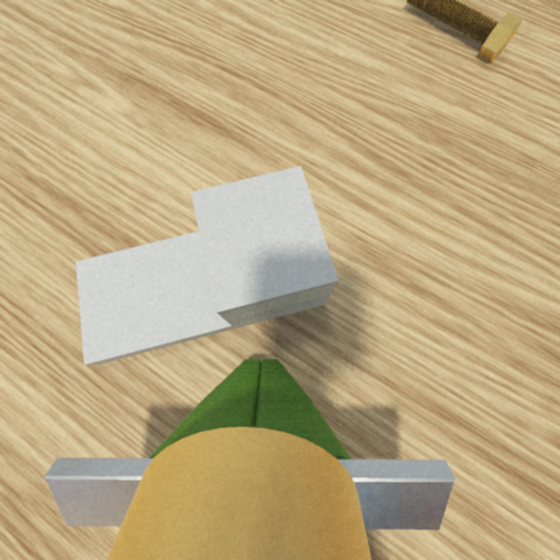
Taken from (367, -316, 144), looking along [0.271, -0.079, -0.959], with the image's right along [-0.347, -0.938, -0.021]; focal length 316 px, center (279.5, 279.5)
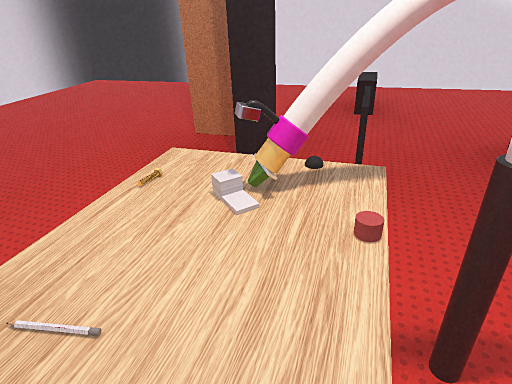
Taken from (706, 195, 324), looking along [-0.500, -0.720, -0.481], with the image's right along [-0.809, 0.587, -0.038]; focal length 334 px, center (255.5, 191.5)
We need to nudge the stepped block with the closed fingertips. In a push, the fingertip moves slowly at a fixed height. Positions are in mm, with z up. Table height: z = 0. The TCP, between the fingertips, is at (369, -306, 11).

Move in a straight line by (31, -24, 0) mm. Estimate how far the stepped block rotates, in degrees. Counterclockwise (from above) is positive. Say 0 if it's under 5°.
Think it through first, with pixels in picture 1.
The push goes from (262, 375) to (290, 286).
In picture 1, it goes mostly up.
The center of mass is at (235, 265). Projected to the push's height, it's at (237, 269).
The push's line passes right of the center of mass.
Pushing up, right of the center of mass, turns it counterclockwise.
Answer: 18

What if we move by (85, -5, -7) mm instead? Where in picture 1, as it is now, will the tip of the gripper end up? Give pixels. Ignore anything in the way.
(216, 203)

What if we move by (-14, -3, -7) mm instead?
(280, 405)

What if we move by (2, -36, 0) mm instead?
(343, 339)
